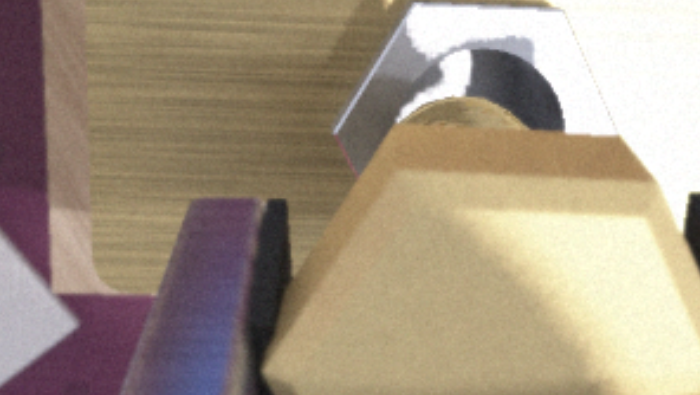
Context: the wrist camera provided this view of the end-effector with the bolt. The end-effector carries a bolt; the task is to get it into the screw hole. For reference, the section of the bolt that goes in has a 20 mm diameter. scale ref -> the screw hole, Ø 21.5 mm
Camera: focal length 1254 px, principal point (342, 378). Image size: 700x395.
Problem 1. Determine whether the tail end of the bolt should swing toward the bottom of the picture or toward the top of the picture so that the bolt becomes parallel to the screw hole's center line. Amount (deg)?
Up, 4°

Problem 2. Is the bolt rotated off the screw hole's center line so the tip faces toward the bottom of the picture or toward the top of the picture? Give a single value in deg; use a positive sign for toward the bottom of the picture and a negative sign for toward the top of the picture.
-4

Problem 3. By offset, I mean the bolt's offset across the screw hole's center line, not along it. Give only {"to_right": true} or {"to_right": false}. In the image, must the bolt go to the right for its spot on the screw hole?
{"to_right": true}

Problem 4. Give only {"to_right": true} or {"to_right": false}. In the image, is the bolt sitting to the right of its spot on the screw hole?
{"to_right": false}

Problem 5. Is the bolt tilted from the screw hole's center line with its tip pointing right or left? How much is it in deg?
Right, 5°

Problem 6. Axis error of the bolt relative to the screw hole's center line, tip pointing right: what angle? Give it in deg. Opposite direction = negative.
5

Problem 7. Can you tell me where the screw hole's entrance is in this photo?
(479, 138)

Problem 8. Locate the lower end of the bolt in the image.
(459, 177)

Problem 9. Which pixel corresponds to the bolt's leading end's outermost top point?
(462, 100)

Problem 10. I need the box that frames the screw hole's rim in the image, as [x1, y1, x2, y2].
[393, 49, 565, 223]

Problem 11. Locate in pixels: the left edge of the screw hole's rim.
(392, 139)

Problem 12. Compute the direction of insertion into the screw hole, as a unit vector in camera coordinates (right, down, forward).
[-0.06, -0.34, 0.94]

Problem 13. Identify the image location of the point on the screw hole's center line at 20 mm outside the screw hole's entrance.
(509, 167)

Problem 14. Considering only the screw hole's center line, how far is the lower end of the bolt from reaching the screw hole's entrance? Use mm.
Can't tell exactly from nearly end-on: roughly 0 to 10 mm. A side view would help.

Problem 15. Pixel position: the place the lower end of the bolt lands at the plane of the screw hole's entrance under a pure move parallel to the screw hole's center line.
(450, 166)

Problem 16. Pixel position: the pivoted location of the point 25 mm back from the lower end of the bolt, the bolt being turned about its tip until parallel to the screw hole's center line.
(495, 223)
